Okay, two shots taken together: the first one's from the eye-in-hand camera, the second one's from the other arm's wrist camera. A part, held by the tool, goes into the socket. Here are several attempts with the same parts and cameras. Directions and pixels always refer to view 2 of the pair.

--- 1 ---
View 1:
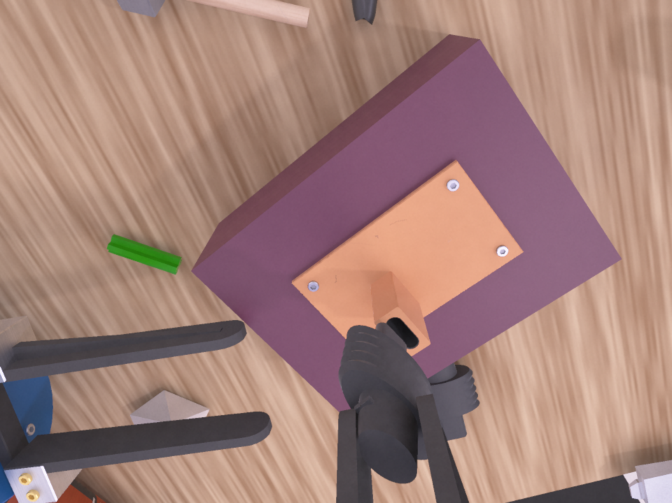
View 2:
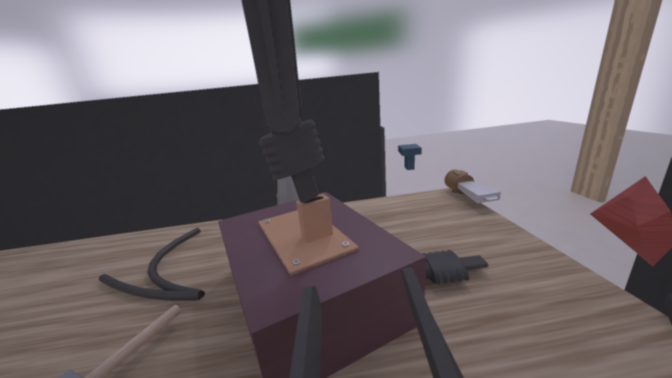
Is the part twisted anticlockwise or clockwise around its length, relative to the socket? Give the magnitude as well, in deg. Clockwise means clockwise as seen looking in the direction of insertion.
5 degrees anticlockwise
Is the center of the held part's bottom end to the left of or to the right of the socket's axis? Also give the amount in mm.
2 mm left
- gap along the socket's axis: 3 mm

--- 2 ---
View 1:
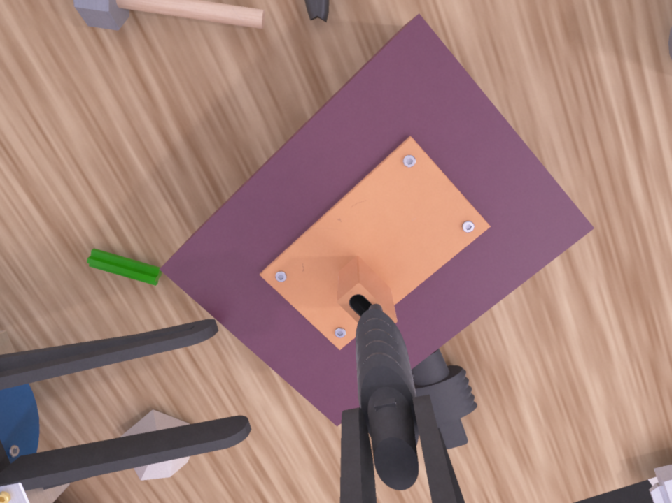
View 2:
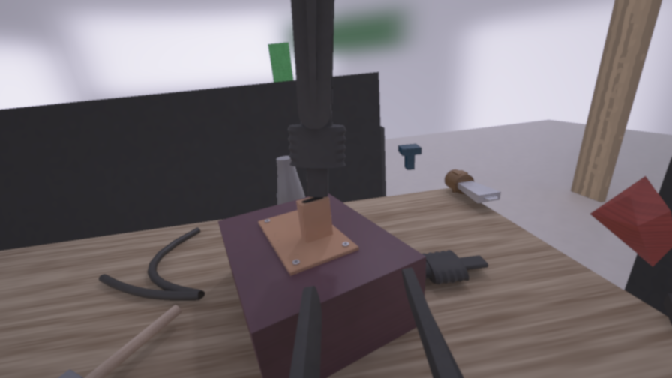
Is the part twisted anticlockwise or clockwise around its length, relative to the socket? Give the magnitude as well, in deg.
30 degrees clockwise
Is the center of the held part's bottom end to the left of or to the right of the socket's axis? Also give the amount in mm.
3 mm right
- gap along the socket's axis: 1 mm

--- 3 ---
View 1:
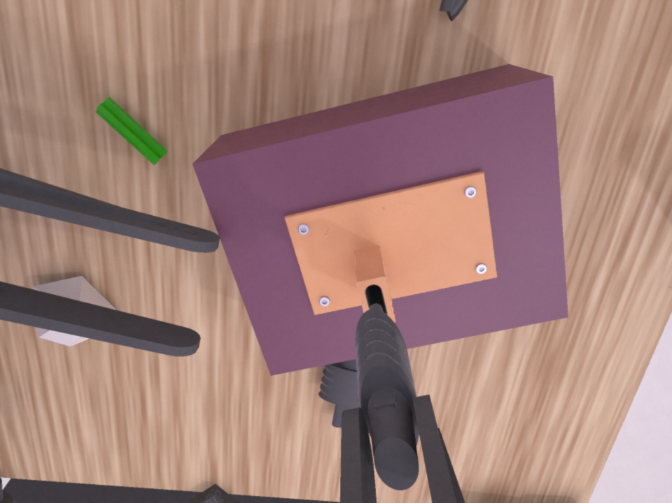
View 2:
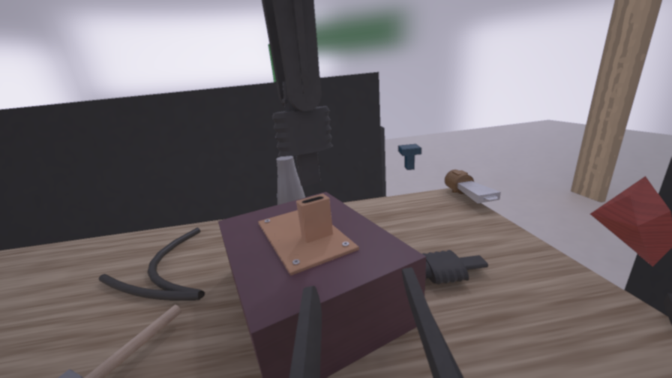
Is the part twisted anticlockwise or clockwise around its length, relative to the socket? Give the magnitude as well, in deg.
0 degrees
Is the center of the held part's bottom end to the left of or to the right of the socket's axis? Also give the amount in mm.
0 mm
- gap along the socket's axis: 10 mm

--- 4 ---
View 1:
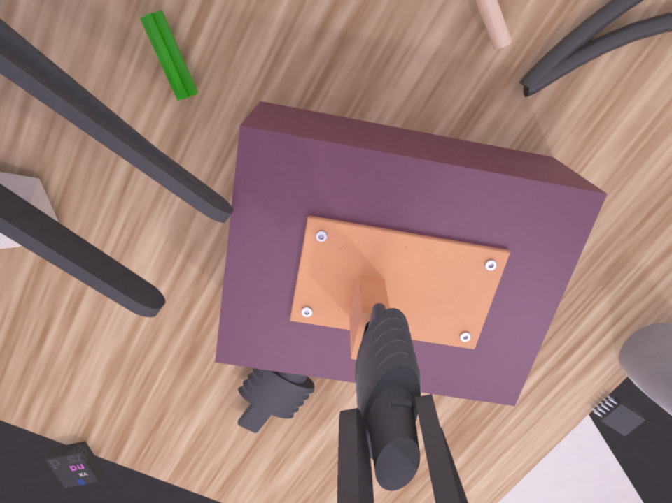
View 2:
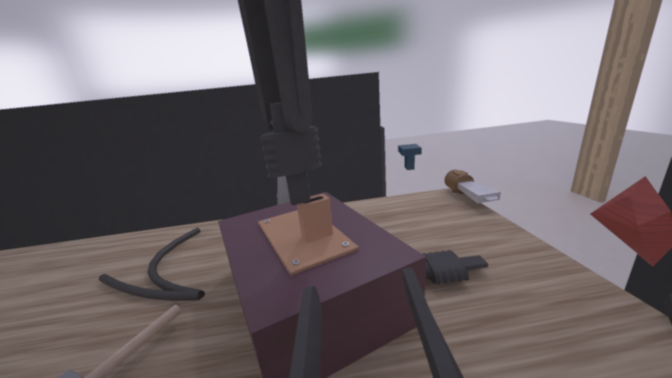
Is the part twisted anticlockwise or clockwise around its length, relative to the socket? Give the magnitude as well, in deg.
1 degree anticlockwise
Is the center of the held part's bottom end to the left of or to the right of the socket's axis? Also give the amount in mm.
7 mm left
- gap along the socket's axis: 1 mm

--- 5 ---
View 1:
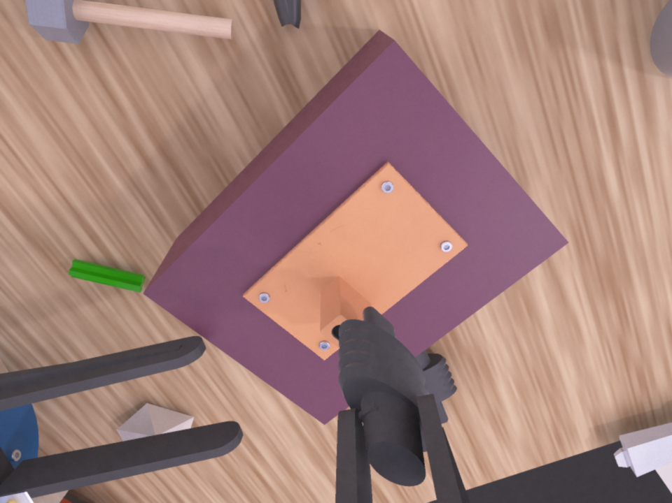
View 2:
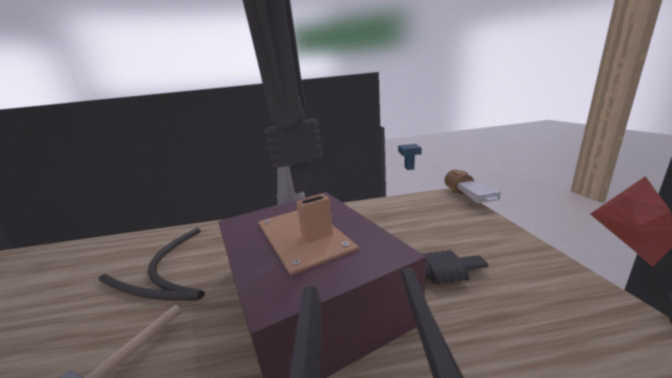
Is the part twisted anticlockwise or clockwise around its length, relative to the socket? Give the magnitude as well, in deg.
1 degree clockwise
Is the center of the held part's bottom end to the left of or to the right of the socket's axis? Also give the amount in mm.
5 mm left
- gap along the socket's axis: 2 mm

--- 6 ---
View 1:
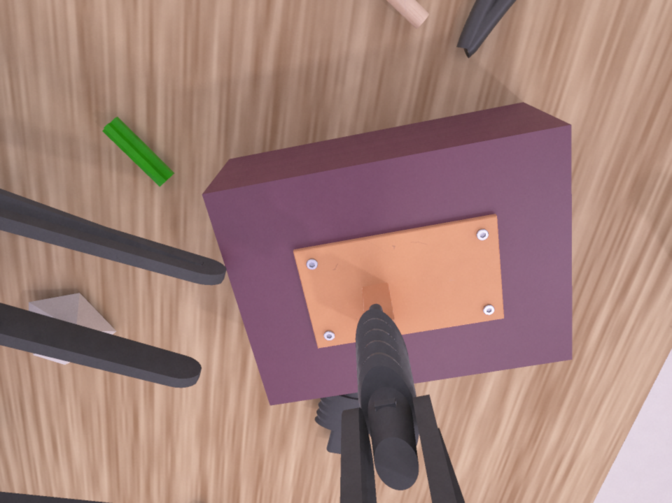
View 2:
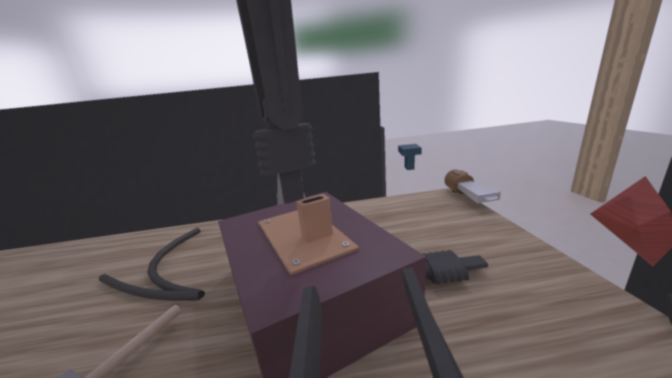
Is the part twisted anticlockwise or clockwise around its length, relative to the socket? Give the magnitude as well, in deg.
3 degrees anticlockwise
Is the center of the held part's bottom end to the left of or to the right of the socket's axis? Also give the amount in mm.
11 mm left
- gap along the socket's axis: 3 mm
